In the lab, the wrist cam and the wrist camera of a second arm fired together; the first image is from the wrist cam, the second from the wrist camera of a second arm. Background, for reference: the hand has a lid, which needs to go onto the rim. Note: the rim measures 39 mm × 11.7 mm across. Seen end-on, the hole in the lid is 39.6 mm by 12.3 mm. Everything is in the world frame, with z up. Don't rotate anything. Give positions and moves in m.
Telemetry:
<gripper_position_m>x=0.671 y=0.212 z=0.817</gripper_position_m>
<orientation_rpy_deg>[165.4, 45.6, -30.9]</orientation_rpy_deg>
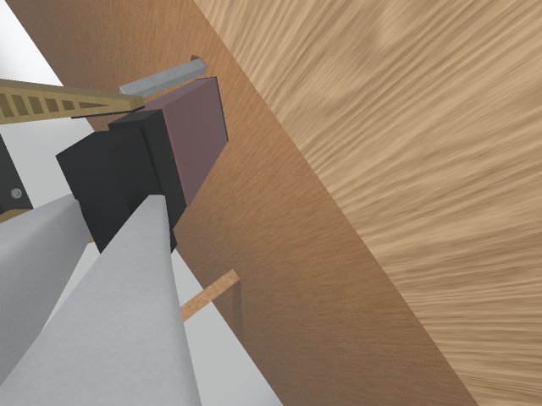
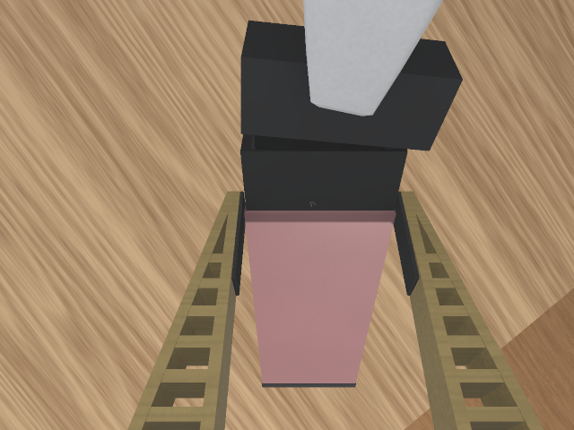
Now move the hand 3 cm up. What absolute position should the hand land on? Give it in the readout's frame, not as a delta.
x=0.671 y=0.212 z=0.847

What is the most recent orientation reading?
[165.4, 45.6, -30.9]
